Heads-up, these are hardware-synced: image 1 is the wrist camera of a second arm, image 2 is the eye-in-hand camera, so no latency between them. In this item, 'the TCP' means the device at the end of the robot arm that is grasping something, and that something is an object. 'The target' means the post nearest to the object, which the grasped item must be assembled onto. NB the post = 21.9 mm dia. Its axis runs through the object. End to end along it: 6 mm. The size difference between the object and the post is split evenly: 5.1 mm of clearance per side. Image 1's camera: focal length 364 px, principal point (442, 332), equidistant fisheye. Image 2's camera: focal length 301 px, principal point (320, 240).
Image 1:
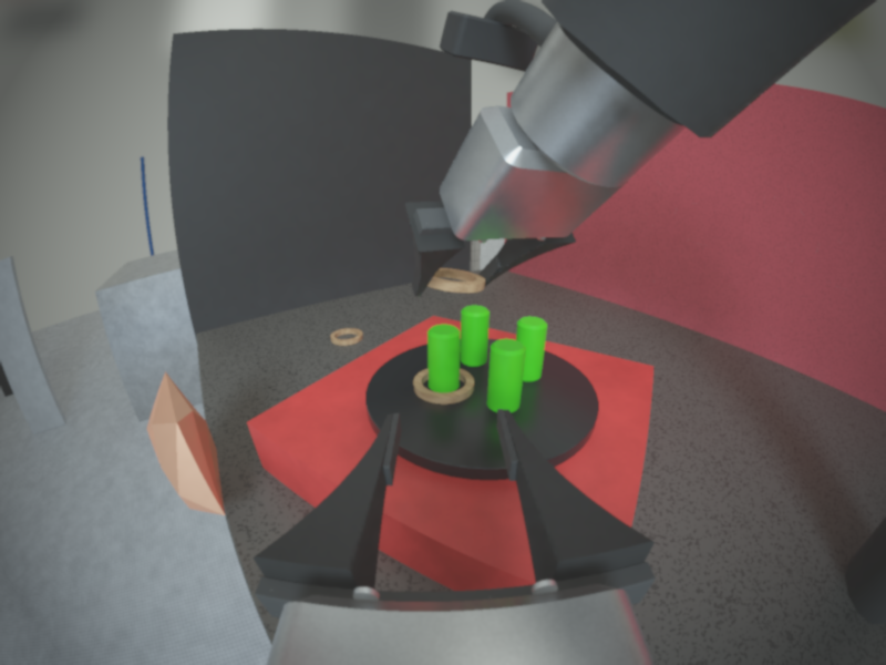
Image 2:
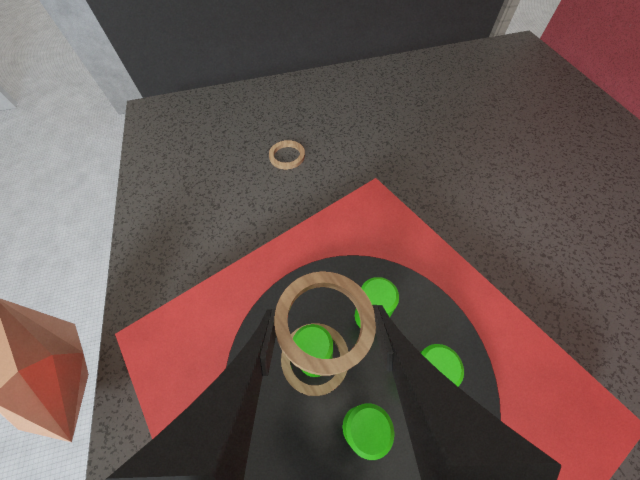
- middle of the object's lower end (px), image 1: (451, 283)
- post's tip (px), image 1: (443, 329)
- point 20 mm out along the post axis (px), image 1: (443, 300)
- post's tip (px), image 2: (312, 344)
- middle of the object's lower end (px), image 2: (324, 321)
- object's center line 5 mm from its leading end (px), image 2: (325, 318)
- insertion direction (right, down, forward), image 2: [0.03, 0.51, 0.86]
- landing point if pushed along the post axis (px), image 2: (325, 337)
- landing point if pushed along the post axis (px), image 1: (451, 326)
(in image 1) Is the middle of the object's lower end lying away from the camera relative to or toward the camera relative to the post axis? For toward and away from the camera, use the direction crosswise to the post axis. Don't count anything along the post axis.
away
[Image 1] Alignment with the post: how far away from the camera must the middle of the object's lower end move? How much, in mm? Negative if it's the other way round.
-5.8
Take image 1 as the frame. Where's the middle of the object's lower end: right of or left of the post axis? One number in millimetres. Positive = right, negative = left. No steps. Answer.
4.9
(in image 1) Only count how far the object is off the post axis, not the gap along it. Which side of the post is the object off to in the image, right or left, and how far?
Right, 4.9 mm
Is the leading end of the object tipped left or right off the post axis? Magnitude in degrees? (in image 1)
7° left
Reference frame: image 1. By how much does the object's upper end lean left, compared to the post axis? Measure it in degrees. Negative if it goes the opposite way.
-7
